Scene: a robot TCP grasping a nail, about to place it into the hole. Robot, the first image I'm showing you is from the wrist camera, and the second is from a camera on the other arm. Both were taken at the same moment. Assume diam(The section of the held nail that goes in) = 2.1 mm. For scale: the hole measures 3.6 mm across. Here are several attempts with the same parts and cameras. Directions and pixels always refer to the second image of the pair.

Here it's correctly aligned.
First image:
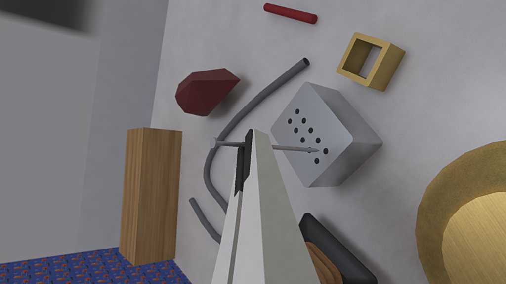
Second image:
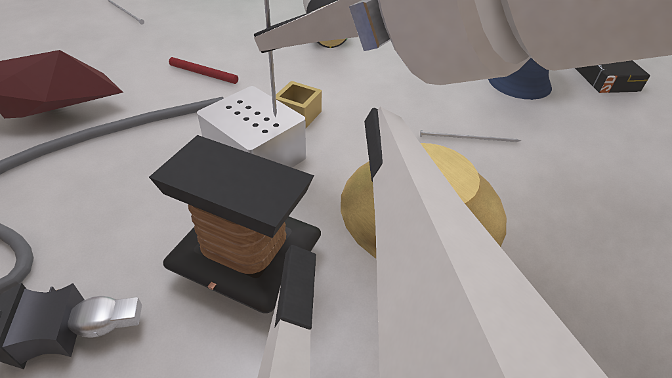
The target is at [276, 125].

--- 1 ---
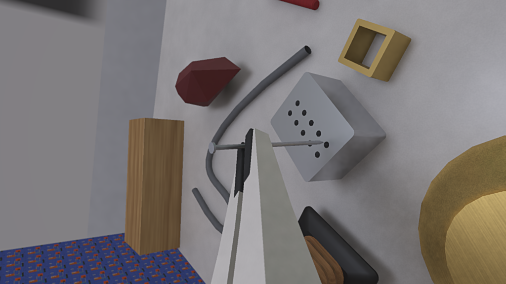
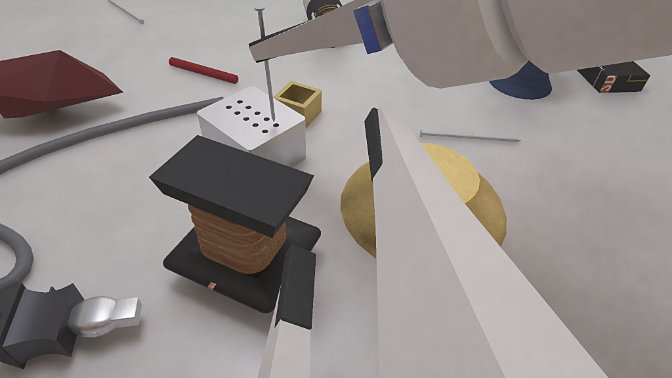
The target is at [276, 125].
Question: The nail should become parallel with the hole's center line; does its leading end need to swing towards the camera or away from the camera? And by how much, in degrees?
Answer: towards, 3°
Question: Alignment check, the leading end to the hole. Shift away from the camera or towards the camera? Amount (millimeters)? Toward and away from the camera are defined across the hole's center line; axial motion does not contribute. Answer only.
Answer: towards, 1.4 mm
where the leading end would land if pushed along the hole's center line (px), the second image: [274, 123]

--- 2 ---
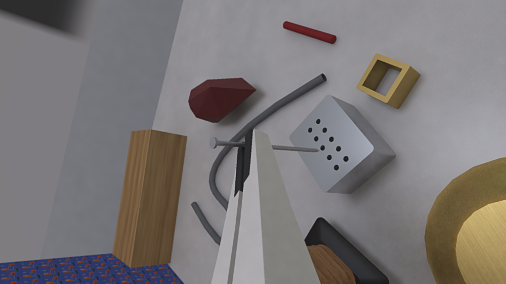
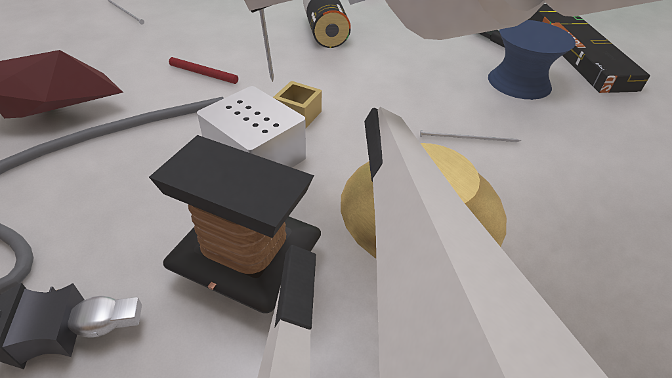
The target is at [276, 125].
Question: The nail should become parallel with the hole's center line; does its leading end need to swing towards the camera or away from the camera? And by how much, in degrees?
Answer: towards, 5°
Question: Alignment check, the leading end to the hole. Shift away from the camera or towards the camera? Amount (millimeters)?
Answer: towards, 1.3 mm
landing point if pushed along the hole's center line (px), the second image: [275, 123]

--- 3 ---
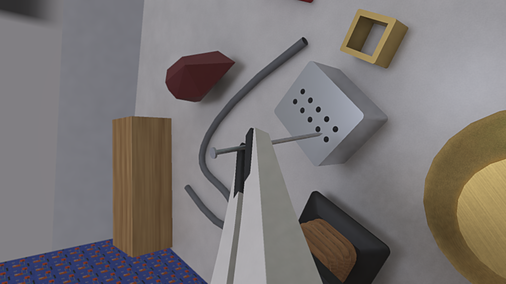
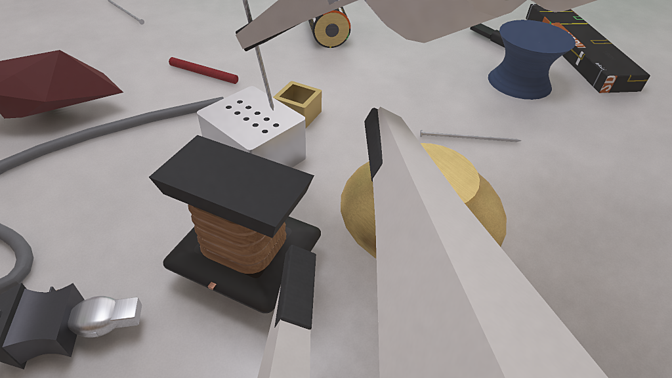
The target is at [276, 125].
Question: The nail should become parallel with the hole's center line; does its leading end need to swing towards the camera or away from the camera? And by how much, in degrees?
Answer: towards, 7°
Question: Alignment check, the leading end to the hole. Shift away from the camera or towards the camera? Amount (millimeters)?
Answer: away, 2.5 mm
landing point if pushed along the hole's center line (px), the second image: [274, 128]

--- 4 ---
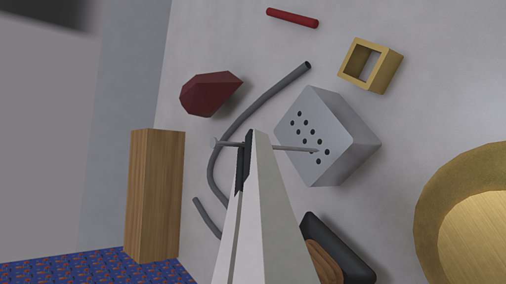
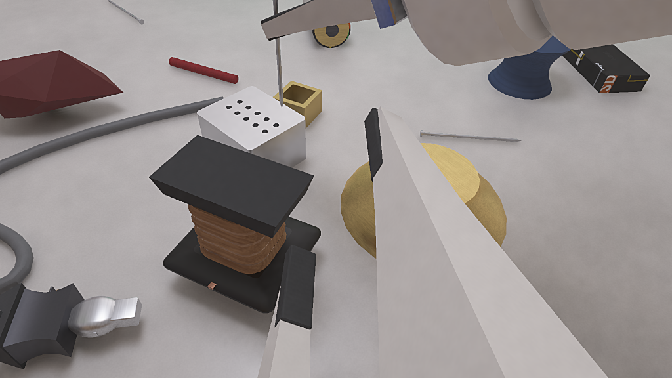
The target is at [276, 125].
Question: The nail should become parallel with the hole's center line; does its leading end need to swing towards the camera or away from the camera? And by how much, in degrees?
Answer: 0°
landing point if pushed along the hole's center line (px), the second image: [282, 124]
